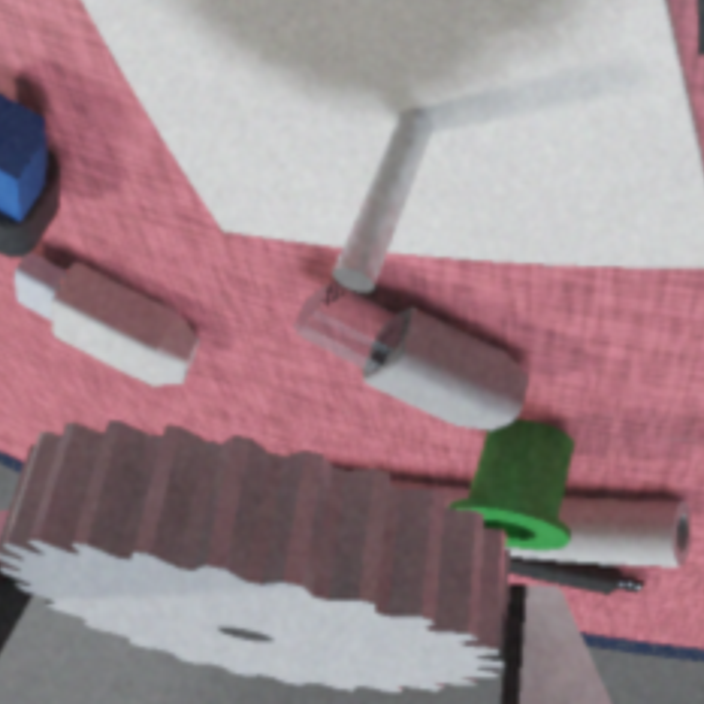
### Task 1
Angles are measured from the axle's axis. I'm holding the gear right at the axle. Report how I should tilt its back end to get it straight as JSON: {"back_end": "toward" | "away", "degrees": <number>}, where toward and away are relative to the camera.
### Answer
{"back_end": "away", "degrees": 4}
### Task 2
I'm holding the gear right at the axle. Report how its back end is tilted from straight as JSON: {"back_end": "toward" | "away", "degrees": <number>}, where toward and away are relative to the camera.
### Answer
{"back_end": "toward", "degrees": 4}
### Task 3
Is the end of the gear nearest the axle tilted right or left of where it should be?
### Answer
left
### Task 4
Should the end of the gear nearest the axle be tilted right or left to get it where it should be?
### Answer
right
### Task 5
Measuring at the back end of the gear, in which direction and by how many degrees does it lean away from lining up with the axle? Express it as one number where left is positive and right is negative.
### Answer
-10°
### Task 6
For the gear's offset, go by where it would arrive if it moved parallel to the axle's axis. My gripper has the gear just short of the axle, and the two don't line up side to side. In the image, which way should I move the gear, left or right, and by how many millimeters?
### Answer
Left, 1.0 mm
